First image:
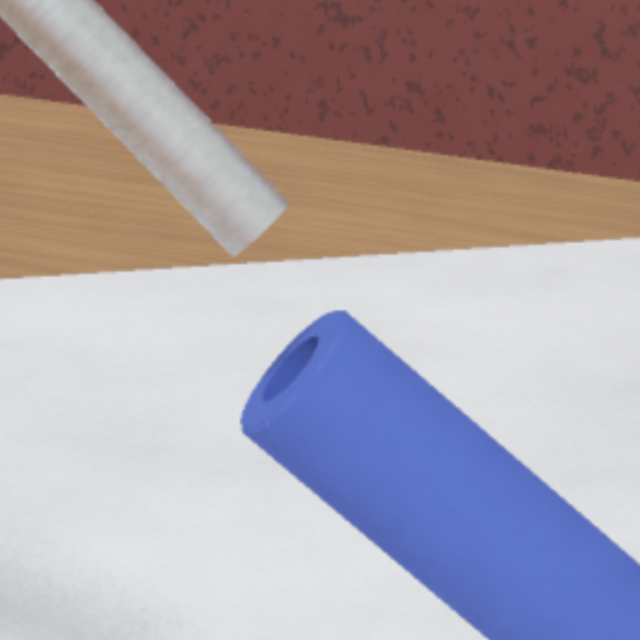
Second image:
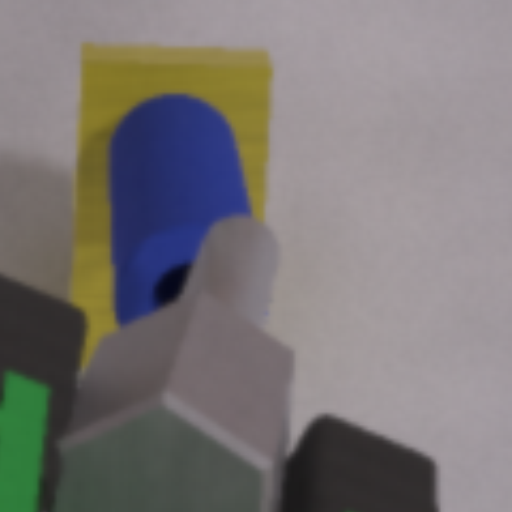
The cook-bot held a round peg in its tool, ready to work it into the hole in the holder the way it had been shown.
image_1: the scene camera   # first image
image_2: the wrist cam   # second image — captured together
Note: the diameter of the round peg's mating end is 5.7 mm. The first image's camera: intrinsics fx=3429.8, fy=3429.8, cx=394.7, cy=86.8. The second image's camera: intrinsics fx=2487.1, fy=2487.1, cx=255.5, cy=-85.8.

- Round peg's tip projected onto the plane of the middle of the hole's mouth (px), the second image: [232, 216]
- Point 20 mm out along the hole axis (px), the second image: [204, 397]
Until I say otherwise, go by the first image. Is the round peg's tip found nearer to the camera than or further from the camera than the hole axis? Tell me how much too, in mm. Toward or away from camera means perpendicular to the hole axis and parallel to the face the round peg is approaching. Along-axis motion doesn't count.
Nearer, 3.7 mm
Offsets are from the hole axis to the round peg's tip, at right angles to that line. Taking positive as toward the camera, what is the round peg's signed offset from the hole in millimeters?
+3.7 mm
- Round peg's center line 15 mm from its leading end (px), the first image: [118, 82]
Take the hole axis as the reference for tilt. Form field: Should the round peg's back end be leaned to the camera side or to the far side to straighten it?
The back end should be leaned 7° to the camera side.
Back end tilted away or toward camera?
away
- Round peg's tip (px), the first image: [261, 229]
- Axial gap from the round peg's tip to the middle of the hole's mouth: 9.5 mm
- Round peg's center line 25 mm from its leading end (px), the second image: [211, 347]
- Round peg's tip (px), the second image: [240, 254]
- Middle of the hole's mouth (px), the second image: [191, 301]
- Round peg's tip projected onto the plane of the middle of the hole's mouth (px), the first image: [355, 310]
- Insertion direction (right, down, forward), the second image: [-0.07, -0.17, 0.98]
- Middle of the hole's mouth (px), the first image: [290, 368]
